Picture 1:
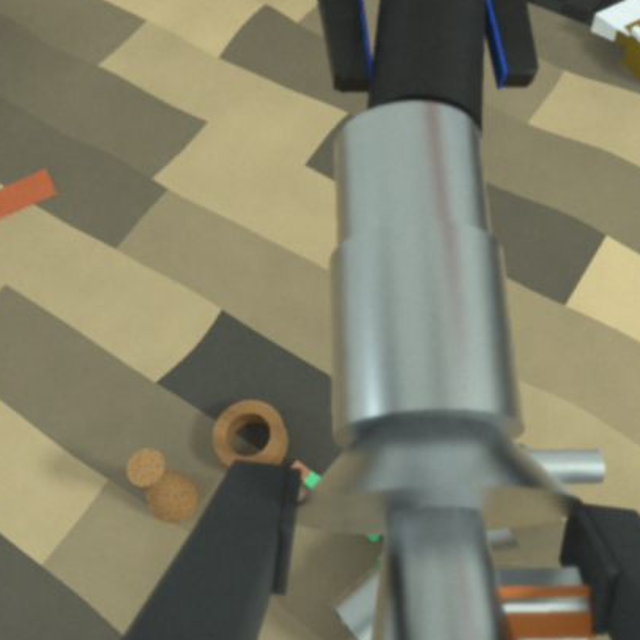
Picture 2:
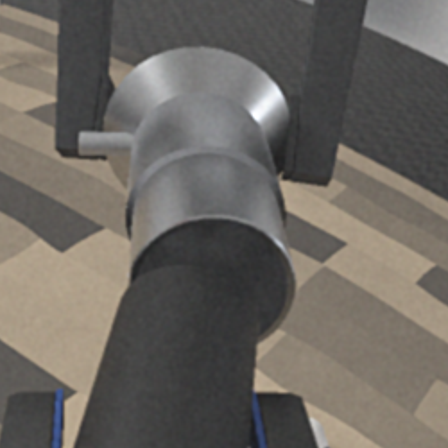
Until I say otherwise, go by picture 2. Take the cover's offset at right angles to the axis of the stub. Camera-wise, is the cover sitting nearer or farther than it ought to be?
nearer

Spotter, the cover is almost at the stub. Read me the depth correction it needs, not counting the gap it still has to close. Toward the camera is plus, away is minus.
-3.5 mm

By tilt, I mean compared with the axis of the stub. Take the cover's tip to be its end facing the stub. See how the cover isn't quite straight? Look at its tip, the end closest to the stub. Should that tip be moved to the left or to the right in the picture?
Left

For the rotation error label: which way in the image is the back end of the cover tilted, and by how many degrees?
Left, 8°

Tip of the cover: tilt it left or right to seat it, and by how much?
Left by 8°

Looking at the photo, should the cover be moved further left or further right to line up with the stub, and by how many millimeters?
Further left, 2.9 mm

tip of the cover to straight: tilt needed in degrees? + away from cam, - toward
+2°

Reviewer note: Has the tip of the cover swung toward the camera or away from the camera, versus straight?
The tip has swung 2° toward the camera.

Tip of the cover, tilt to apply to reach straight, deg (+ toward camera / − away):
-2°
